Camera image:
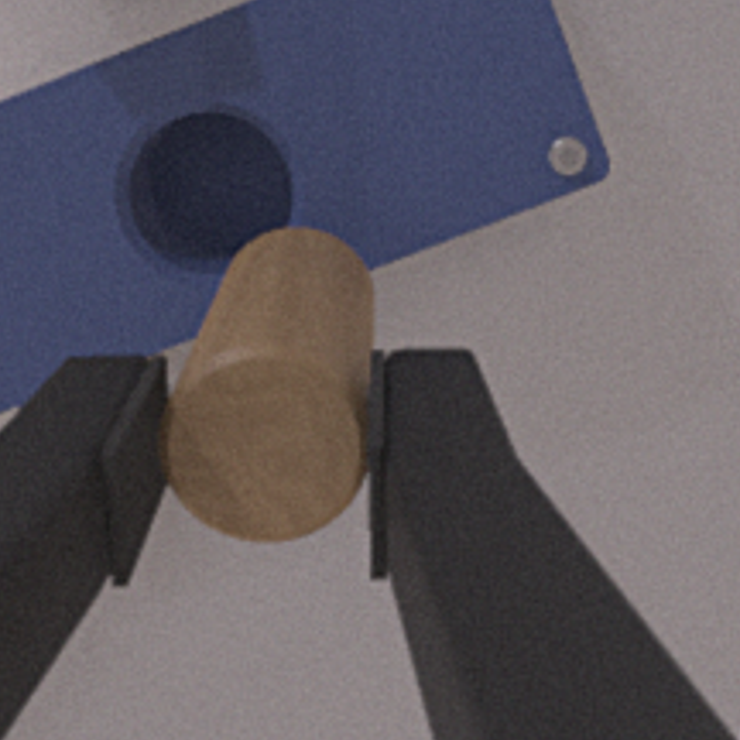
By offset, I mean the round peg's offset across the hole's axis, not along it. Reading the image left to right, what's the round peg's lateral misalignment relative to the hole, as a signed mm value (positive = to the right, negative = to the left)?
+13 mm
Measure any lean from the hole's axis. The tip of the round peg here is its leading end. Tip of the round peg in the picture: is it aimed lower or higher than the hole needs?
higher
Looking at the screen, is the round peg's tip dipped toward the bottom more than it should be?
No
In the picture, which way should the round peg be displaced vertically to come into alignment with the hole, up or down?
Up
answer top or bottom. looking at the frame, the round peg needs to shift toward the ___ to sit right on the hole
top
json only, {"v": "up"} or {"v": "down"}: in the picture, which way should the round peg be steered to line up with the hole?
{"v": "up"}
